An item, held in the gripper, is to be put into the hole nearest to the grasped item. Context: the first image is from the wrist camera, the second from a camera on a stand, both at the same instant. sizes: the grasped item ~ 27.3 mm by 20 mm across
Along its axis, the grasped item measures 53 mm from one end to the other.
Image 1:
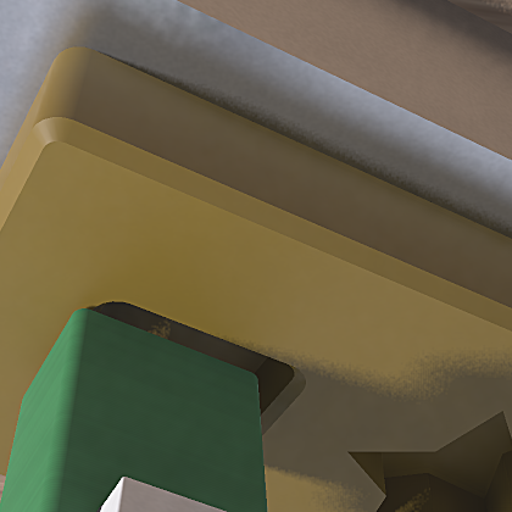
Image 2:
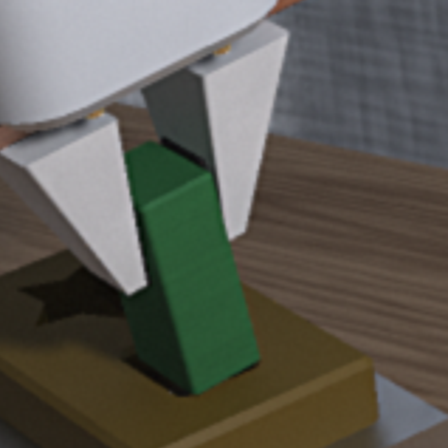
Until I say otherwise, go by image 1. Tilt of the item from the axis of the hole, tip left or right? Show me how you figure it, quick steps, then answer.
Tip at [140, 385]
10 mm back along its center line: [135, 442]
If it were straight, that would be at [132, 447]
The difference has a component of 3.3 px right
At about 7.78 px/mm, that's 3.3 / 7.78 = 0.4 mm
Its back end leans asin(0.4 / 10) = 2° that way, so its tip points left
Answer: left

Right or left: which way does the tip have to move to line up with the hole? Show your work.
Tip at [140, 385], hole at [172, 388]
Gap along the axis ≈ 1.3 mm
Pushed straight in, it lands at [140, 378]
Its miss has a component of 32.7 px left
Scale that way ≈ 7.2 px/mm
Offset = 32.7 / 7.2 = 4.5 mm
Answer: right

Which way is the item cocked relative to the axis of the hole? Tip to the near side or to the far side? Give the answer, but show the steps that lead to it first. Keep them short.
Tip at [140, 385]
10 mm back along its center line: [135, 442]
If it were straight, that would be at [132, 447]
The difference has a component of 5.3 px to the near side
At about 4.76 px/mm, that's 5.3 / 4.76 = 1.1 mm
Its back end leans asin(1.1 / 10) = 6° that way, so its tip points to the far side
Answer: far side

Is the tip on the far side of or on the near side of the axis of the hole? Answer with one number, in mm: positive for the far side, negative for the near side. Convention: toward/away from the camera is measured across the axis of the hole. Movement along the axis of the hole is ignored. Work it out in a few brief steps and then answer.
Image 1: tip at [140, 385], hole at [172, 388]
Image 2: tip at [199, 360], hole at [188, 358]
Let g be the gap along the axis, d the offset away from image 1's camera, and s the offset to the right in image 1
s ≈ -4.5 mm
In image 1 it looks 0.1 mm out along the axis: 0.78 g + 0.63 d + 0.01 s = 0.1
In image 2 it looks 2.6 mm across the axis (right is positive): 0.64 d - 0.76 s = 2.6
Solving: g = 1.2 mm, d = -1.3 mm
Answer: -1.3
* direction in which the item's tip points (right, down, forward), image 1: [-0.02, -0.51, 0.86]
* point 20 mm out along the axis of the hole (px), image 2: [177, 286]
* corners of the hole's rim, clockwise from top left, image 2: [119, 354], [193, 322], [258, 362], [183, 395]
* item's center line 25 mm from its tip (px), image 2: [175, 274]
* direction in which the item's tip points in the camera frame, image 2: [0.15, 0.82, 0.55]
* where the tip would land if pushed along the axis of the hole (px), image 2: [200, 364]

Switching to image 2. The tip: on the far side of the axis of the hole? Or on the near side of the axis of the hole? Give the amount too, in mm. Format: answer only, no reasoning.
3.9 mm to the near side

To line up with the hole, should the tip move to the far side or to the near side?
far side

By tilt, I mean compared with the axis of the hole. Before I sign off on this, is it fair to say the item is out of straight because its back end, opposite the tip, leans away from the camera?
No

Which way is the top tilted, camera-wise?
Toward the camera.
